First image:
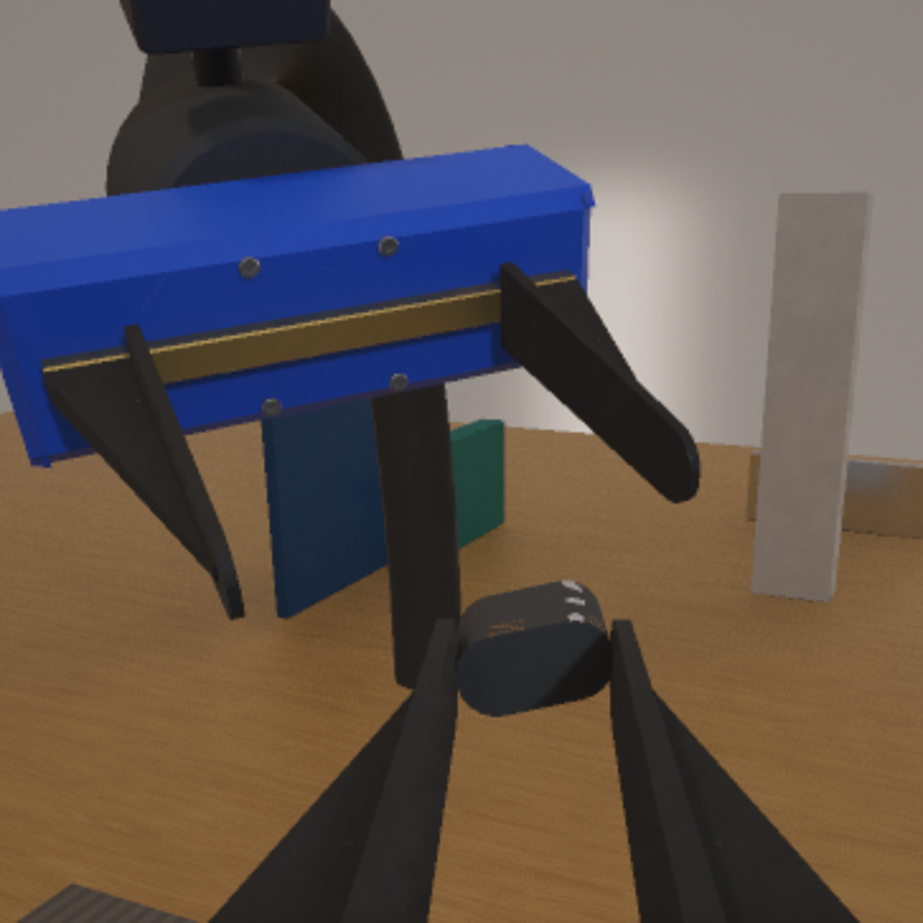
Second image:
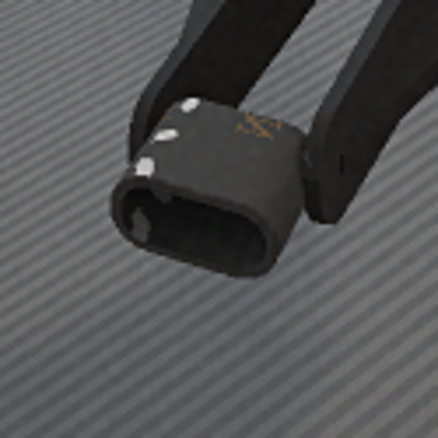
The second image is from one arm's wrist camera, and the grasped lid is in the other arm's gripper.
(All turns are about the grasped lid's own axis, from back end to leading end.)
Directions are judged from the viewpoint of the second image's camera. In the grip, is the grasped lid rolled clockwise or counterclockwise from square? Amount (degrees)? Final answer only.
11.8° clockwise

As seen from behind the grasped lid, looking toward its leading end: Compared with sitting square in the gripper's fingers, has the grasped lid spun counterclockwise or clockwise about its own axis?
counterclockwise

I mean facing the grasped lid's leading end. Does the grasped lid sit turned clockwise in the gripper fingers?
yes
